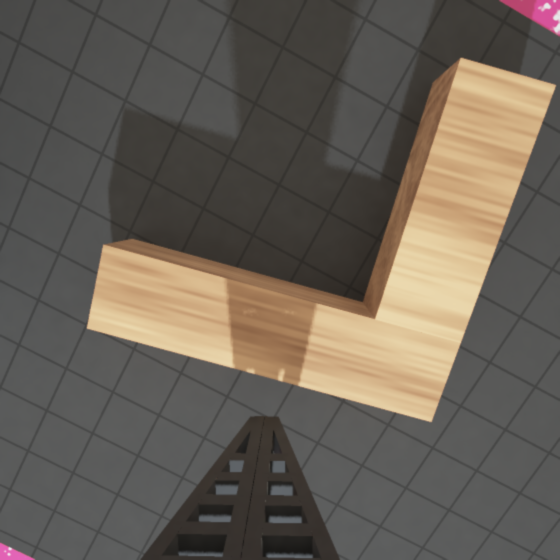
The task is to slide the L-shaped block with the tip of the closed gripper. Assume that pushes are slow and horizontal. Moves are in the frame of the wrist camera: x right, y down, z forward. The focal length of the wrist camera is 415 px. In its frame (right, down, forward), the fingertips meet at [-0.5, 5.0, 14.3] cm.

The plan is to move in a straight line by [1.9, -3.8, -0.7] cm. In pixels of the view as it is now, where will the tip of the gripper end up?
[322, 315]

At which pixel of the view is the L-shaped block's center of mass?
[340, 279]

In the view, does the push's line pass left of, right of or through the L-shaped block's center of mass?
Through it

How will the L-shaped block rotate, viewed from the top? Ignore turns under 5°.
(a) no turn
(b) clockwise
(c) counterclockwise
a
